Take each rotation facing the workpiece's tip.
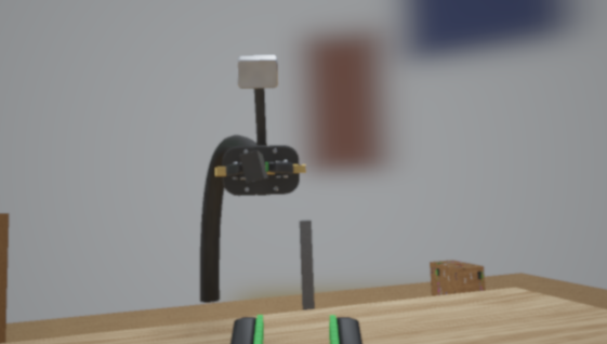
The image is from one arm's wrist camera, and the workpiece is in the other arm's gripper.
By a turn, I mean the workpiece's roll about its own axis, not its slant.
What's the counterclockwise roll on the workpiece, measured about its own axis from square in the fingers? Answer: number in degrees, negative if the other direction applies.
+12

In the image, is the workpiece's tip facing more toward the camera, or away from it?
Toward
